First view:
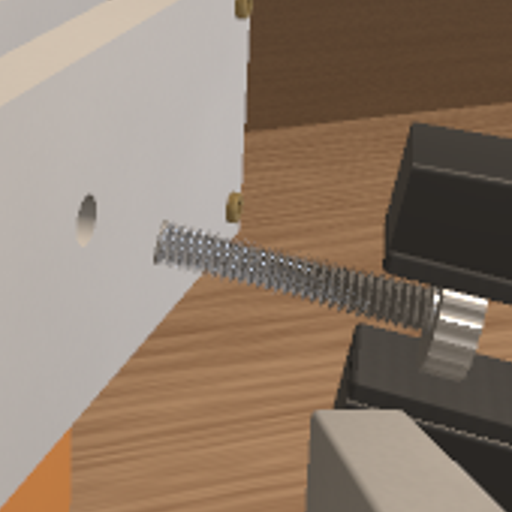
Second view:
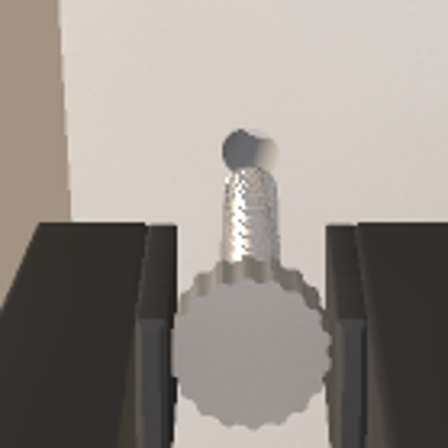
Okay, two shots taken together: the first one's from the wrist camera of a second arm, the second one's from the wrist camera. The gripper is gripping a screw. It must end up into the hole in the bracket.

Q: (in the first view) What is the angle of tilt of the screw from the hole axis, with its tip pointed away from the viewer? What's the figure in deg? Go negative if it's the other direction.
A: -13

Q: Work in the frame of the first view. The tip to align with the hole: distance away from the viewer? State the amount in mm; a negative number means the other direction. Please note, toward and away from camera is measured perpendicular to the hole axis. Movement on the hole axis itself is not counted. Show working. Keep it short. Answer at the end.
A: The first view: tip at (158,241), hole at (86,220)
The second view: tip at (250,190), hole at (250,153)
Let g be the gap along the axis, d the offset away from the first view's camera, and s the offset downward in the first view
s ≈ 0.9 mm
In the first view it looks 7.7 mm out along the axis: 0.94 g + 0.35 d = 7.7
In the second view it looks 3.1 mm out along the axis: 0.54 g - 0.84 d + 0.1 s = 3.1
Solving: g = 7.7 mm, d = 1.4 mm
So: -1.4

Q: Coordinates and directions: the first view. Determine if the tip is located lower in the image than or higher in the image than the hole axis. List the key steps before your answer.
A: Tip at (158,241), hole at (86,220)
Gap along the axis ≈ 7.7 mm
Pushed straight in, it lands at (89,229)
Its miss has a component of 8.2 px toward the bottom of the picture
Scale that way ≈ 9.51 px/mm
Offset = 8.2 / 9.51 = 0.9 mm
So: lower

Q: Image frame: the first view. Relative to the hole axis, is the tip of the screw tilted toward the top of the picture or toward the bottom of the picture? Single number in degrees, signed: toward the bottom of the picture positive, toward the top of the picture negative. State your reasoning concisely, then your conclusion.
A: Tip at (158,241)
30 mm back along its center line: (459,318)
If it were straight, that would be at (466,293)
The difference has a component of 26.1 px toward the bottom of the picture
At about 10.5 px/mm, that's 26.1 / 10.5 = 2.5 mm
Its tail end leans asin(2.5 / 30) = 5° that way, so its tip points toward the top of the picture
So: -5

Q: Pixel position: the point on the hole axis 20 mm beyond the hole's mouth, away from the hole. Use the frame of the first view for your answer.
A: (275,252)

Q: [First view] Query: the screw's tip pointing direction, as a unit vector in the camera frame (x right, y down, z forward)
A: [-0.94, -0.23, 0.25]

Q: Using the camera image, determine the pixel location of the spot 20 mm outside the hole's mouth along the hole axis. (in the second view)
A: (211,276)

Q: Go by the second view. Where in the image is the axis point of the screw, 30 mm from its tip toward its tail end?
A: (250,346)

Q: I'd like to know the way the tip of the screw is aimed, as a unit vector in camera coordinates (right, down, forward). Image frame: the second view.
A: [0.00, -0.18, 0.98]

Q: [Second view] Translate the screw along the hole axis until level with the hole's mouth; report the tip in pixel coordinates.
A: (264,146)
